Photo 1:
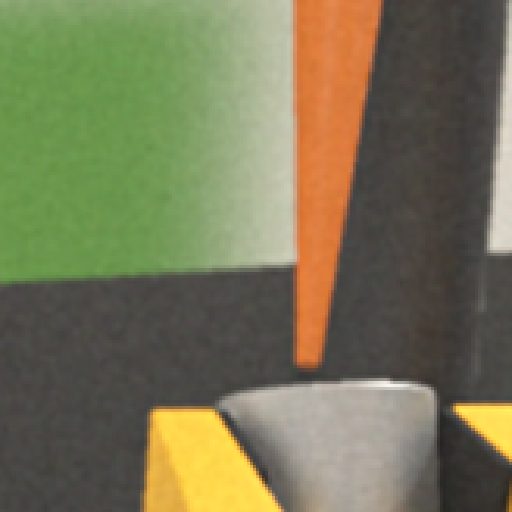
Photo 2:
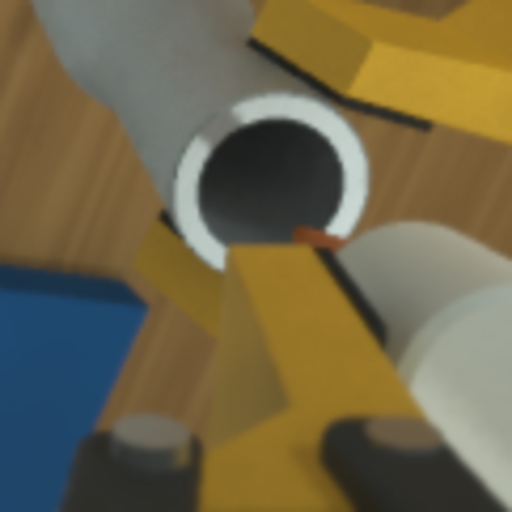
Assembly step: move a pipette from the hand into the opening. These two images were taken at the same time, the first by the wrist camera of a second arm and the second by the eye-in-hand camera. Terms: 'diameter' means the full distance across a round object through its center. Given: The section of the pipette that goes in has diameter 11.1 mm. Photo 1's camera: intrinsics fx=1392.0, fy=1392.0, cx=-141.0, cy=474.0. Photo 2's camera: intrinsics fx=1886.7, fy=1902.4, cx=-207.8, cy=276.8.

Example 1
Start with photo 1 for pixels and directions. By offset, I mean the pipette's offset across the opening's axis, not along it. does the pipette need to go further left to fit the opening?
no

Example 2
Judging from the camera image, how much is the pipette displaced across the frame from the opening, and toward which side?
1 mm toward the left

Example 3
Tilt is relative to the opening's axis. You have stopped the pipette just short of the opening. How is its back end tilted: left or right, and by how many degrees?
Right, 6°

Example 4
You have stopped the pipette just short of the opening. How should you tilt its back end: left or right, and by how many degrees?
Left, 6°

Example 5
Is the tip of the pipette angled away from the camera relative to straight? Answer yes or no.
no

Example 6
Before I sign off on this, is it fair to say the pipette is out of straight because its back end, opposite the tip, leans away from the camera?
Yes

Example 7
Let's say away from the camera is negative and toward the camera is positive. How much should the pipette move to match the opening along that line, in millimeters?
-6 mm
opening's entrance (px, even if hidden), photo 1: (322, 398)
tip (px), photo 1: (307, 364)
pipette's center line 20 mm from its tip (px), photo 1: (321, 196)
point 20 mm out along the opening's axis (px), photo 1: (315, 221)
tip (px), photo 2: (301, 236)
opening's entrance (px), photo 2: (270, 189)
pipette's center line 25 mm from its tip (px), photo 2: (343, 269)
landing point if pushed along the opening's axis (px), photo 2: (295, 227)
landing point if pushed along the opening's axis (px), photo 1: (309, 392)

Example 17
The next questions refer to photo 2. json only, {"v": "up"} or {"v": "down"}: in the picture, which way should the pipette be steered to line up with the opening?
{"v": "up"}

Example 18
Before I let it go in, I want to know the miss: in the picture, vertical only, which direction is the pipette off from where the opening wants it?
Down

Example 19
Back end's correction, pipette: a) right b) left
a

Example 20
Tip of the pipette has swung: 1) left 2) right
2
